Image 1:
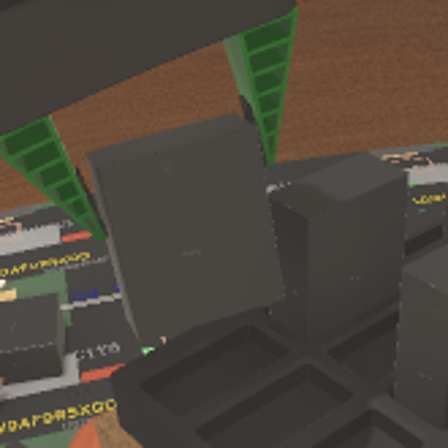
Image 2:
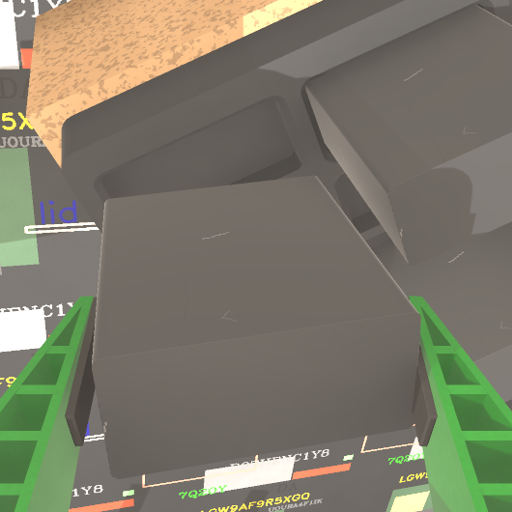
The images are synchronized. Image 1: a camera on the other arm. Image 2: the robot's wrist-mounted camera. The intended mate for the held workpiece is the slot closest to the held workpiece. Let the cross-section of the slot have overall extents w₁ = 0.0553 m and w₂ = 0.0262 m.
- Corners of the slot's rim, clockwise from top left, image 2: (98, 181), (277, 99), (305, 170), (139, 246)
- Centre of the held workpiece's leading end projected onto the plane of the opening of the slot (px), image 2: (199, 177)

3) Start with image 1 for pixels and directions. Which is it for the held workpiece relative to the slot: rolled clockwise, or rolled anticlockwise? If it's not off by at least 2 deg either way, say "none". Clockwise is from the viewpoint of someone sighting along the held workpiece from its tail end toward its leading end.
Clockwise

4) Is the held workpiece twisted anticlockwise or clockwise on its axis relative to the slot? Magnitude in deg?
Clockwise, 19.9 deg

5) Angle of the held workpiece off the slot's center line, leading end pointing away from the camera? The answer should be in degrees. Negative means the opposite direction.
-9.5

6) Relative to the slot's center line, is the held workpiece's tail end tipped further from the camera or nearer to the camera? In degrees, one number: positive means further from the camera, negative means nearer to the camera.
9.5
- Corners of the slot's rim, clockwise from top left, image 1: (136, 380), (249, 319), (292, 348), (177, 414)

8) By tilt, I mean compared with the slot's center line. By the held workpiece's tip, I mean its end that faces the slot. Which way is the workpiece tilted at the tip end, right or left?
Right

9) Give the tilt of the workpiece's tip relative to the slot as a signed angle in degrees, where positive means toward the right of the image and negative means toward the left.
+5.8°

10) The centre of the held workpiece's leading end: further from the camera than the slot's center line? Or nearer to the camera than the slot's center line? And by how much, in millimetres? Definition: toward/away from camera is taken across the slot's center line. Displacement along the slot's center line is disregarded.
Nearer, 0.6 mm
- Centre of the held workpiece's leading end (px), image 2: (217, 231)

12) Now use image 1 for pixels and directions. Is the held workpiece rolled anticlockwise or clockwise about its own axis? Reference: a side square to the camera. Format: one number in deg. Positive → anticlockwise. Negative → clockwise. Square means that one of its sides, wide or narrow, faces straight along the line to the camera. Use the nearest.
10.9
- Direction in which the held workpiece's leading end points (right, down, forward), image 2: [-0.17, -0.38, 0.91]
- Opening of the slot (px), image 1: (215, 364)
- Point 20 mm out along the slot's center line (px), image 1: (211, 321)
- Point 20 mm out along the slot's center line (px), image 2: (219, 214)
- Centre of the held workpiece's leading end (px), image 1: (204, 307)
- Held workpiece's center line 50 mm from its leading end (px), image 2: (250, 346)
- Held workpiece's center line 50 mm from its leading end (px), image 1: (177, 177)

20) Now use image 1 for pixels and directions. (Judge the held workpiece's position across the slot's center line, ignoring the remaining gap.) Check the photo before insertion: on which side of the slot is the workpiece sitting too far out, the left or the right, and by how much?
The left, 1.9 mm
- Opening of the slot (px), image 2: (205, 176)
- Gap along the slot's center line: 27.1 mm
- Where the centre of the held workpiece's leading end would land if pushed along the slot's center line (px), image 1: (210, 365)
